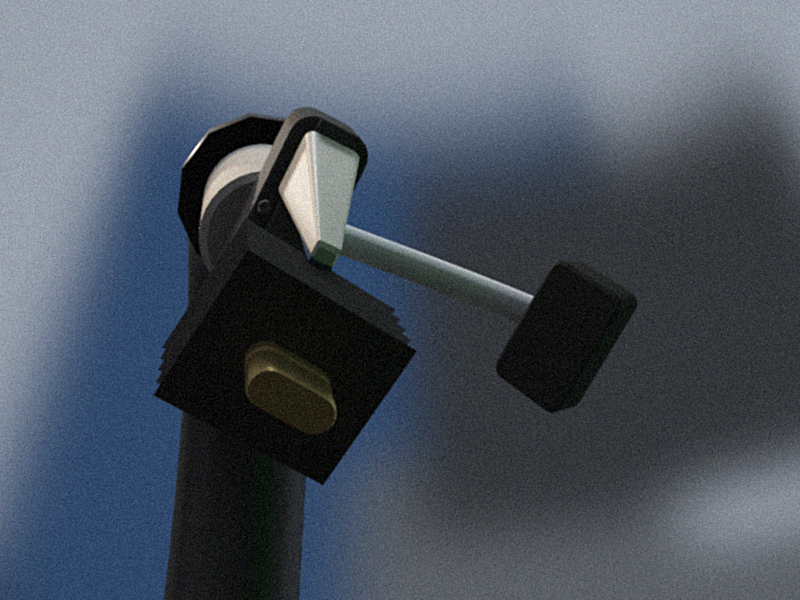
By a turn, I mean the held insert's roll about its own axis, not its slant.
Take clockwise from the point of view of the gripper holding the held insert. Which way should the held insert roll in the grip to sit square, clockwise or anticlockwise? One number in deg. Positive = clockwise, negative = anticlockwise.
7
